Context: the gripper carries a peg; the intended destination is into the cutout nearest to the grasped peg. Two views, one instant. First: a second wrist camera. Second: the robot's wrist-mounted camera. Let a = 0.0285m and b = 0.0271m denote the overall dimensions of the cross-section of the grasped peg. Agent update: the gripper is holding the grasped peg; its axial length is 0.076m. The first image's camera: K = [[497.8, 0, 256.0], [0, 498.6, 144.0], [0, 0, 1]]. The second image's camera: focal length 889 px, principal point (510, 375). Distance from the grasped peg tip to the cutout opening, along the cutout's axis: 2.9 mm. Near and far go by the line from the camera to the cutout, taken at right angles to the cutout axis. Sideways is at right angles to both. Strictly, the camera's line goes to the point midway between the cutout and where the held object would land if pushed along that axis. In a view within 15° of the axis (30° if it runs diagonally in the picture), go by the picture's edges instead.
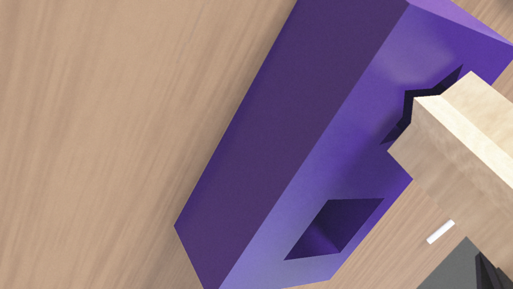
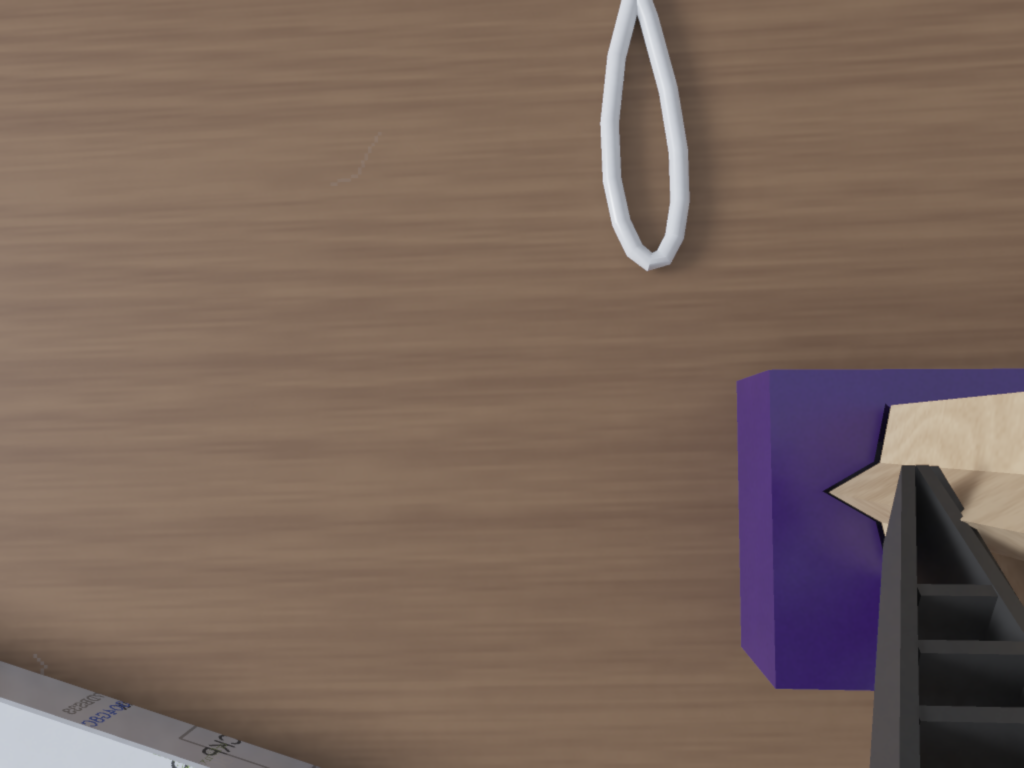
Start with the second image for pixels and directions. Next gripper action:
It's lined up and straight, so guide it straight in.
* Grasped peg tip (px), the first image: (433, 117)
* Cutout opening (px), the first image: (425, 111)
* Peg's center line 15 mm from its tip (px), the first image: (474, 155)
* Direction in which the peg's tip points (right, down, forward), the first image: [-0.46, -0.65, 0.60]
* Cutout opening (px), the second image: (917, 491)
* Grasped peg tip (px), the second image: (923, 492)
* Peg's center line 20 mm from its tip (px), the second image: (978, 501)
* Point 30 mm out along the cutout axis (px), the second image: (1004, 505)
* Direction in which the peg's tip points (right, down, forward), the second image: [0.07, 0.07, 1.00]
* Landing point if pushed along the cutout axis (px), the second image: (916, 491)
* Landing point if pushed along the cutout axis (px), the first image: (426, 111)
